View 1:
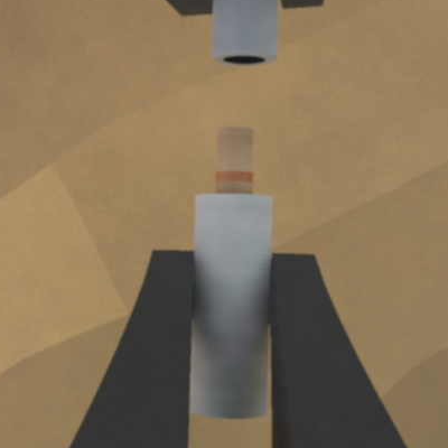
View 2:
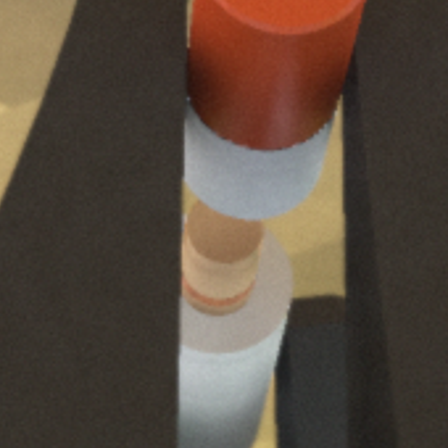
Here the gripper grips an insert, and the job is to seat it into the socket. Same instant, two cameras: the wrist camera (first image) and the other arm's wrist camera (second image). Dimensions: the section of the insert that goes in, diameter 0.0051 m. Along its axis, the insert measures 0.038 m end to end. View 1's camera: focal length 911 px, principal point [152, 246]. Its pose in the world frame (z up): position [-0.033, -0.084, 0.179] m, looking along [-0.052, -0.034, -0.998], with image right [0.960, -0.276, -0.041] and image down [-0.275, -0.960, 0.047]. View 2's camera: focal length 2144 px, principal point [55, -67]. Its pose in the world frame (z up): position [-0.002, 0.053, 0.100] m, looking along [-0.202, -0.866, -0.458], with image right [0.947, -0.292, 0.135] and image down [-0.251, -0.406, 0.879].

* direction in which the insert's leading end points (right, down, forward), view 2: [0.00, -0.51, -0.86]
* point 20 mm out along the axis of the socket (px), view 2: [226, 277]

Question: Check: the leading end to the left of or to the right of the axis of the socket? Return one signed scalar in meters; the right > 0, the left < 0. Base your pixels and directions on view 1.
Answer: -0.0009
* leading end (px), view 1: [235, 129]
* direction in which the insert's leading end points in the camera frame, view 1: [0.02, -1.00, 0.01]
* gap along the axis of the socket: 0.0095 m
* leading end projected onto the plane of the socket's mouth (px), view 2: [235, 166]

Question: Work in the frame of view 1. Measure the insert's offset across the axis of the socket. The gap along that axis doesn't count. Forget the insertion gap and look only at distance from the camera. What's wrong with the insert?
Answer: Too close to the camera.

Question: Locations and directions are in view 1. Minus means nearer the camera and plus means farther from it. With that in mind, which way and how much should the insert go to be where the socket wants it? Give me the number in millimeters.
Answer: +0.7 mm
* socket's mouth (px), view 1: [244, 59]
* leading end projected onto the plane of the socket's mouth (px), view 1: [237, 58]
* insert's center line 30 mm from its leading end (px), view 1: [230, 352]

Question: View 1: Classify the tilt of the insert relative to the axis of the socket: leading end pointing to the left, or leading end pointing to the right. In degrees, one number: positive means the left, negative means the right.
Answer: 0
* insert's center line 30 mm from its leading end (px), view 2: [199, 383]
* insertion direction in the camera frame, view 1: [0.03, -1.00, 0.00]
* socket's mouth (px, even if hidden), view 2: [249, 154]
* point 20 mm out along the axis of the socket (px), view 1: [240, 208]
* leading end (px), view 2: [224, 227]
